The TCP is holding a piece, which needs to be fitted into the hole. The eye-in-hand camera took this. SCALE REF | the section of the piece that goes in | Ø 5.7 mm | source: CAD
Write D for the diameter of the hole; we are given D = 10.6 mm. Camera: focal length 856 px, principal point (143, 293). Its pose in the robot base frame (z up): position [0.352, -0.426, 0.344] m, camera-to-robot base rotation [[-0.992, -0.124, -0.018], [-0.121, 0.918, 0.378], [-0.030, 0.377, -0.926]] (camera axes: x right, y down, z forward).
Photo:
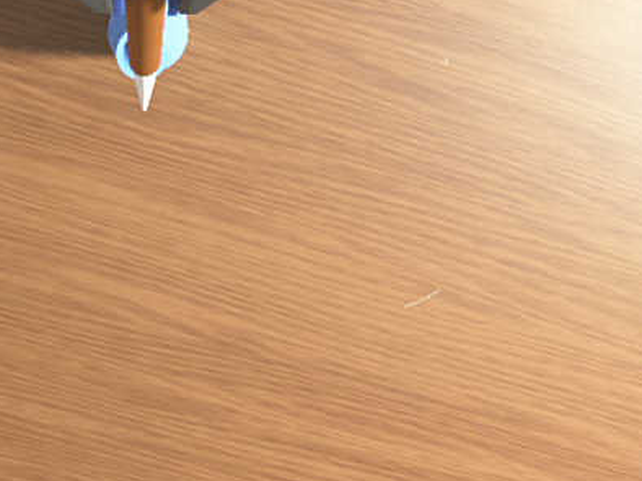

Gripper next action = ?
Tilt the piece's tail end 21° toward the bottom of the picture, pivoting on its tip. Shift the piece 13 mm toward the top of the picture. Then guide it straight in.

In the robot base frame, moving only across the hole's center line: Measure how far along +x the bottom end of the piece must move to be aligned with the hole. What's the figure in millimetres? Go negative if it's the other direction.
2

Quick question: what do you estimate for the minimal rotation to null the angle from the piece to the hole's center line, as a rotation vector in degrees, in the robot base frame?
[-21, -1, 0]

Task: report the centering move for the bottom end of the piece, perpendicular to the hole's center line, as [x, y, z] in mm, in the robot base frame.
[2.4, -12.7, 0.0]
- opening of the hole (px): (142, 54)
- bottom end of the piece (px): (144, 108)
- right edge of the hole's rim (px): (161, 54)
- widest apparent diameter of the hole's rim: 41 px
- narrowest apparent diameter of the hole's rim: 39 px
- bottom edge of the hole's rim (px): (142, 74)
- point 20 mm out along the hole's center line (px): (139, 63)
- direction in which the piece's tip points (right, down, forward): [0.00, -0.02, 1.00]
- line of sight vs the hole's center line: 7°

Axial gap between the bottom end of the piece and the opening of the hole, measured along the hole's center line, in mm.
Hard to tell from nearly end-on: roughly 0 to 20 mm. A look from the side would help.
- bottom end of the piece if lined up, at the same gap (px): (140, 58)
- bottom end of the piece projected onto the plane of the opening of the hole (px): (144, 102)
